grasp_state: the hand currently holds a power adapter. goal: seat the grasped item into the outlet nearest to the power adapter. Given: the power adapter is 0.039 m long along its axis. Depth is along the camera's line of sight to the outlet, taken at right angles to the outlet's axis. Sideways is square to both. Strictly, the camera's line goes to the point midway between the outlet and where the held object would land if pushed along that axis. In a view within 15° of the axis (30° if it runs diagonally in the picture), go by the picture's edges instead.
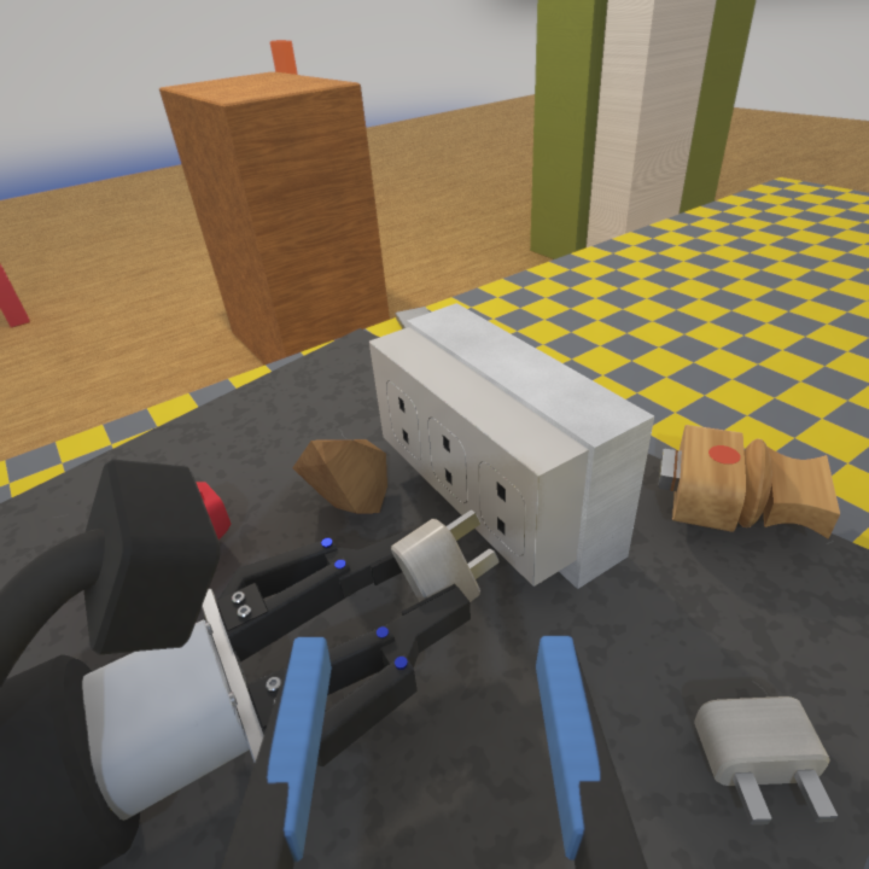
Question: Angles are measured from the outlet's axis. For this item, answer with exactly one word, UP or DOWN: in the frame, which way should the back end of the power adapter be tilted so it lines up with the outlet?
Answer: UP

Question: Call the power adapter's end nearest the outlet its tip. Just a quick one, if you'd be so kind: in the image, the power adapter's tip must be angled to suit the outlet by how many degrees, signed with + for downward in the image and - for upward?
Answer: +6°

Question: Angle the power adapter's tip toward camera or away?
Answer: away

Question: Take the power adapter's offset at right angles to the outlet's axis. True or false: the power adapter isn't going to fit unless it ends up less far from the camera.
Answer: False

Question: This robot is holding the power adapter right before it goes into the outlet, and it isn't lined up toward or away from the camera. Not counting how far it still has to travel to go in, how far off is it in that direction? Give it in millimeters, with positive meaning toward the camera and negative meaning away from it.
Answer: +2.7 mm

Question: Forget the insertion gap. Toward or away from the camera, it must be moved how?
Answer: Away from the camera

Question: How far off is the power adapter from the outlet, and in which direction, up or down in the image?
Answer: 7.2 mm down
